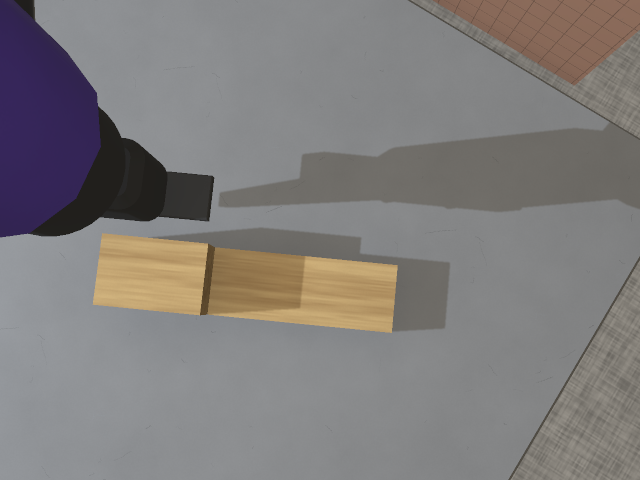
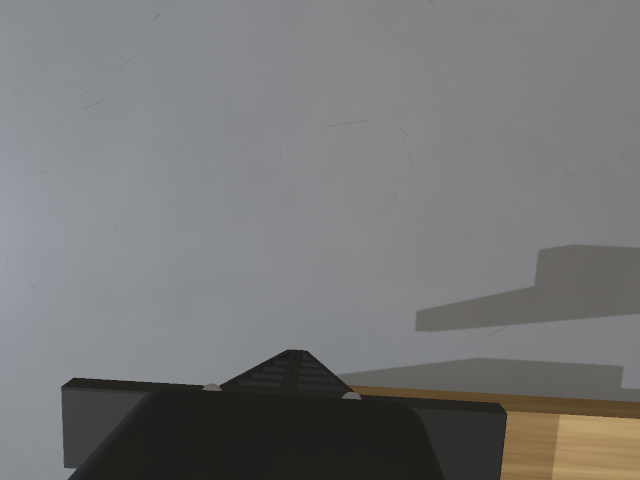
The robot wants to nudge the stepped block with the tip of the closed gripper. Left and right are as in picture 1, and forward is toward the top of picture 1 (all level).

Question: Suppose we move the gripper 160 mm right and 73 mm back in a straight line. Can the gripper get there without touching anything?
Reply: No
